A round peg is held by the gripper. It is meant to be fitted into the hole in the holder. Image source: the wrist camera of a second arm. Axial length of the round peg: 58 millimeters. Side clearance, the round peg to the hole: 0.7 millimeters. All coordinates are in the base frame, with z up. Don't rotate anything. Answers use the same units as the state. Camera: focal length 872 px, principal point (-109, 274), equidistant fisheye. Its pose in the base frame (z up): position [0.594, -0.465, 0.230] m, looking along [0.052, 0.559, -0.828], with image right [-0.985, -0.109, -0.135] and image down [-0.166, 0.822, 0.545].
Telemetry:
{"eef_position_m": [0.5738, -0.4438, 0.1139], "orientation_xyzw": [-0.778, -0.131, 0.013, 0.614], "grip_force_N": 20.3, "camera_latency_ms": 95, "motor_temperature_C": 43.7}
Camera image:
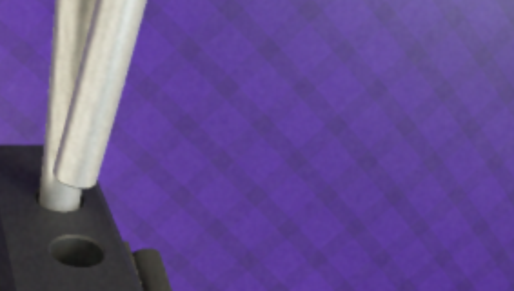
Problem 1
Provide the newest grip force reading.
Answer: 20.3 N
